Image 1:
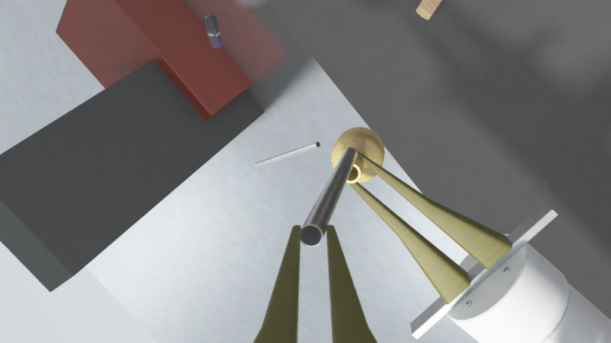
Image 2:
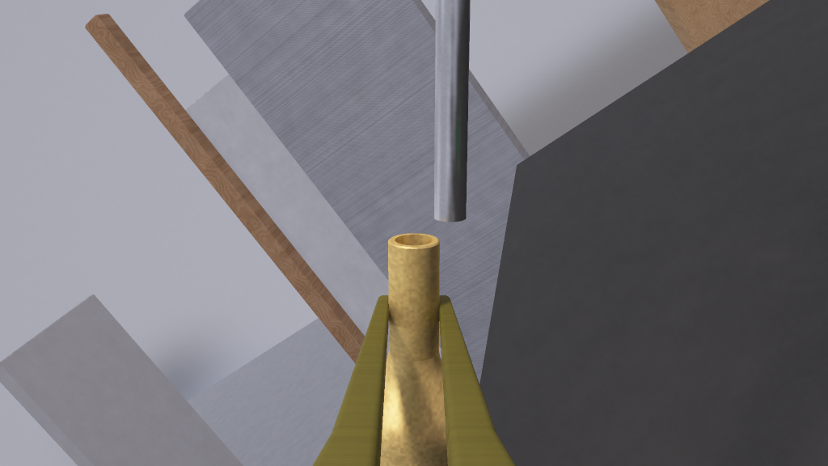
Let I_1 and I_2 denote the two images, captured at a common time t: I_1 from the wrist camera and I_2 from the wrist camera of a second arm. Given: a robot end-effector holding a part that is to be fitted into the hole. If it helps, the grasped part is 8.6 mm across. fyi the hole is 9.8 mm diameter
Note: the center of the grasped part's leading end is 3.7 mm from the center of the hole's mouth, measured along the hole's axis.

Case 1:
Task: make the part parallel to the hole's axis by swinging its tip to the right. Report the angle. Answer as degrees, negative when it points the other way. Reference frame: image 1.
0

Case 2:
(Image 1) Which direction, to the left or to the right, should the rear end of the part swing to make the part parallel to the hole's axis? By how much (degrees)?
0°

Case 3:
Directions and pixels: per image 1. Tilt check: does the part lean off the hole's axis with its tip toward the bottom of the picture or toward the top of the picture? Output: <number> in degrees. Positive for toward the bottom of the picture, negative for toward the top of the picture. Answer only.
0

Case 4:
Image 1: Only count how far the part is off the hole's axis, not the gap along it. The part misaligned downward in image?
No

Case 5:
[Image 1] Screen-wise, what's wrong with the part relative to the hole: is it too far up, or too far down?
It's too far up on the screen.

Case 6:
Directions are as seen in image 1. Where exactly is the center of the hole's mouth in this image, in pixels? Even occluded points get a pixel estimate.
(350, 173)

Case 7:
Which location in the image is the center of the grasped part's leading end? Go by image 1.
(350, 154)

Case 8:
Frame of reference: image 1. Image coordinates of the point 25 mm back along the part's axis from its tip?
(346, 162)

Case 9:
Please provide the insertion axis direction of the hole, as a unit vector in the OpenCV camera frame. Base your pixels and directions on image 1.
[0.17, -0.23, 0.96]

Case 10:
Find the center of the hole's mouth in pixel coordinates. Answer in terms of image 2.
(414, 239)

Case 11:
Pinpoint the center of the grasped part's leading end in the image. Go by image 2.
(450, 217)

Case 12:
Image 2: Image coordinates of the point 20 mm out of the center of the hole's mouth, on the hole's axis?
(414, 163)

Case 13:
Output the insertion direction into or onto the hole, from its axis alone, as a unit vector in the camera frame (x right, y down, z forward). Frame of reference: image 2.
[0.00, 0.96, 0.27]

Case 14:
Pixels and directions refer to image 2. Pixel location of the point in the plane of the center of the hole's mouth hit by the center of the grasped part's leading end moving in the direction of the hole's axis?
(449, 231)

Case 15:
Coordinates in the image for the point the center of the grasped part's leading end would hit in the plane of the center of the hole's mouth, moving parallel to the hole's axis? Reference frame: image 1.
(350, 153)
